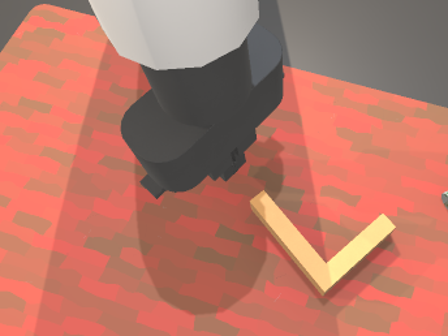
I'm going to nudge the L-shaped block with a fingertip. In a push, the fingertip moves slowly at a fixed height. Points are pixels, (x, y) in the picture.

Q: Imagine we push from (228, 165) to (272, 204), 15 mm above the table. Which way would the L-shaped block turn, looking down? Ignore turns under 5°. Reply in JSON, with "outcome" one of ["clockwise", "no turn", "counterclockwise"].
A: {"outcome": "no turn"}
